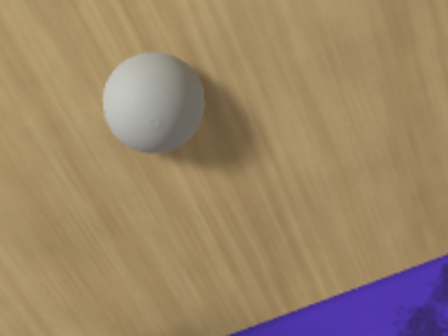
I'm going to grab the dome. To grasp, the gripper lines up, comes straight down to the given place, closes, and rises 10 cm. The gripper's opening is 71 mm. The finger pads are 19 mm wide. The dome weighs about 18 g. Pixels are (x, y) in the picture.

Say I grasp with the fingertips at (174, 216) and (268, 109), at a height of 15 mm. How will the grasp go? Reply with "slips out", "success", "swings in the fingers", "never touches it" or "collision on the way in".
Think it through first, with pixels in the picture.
Way in: clear.
Between the pads: nothing. They close 12 mm to the side of it.
Answer: never touches it
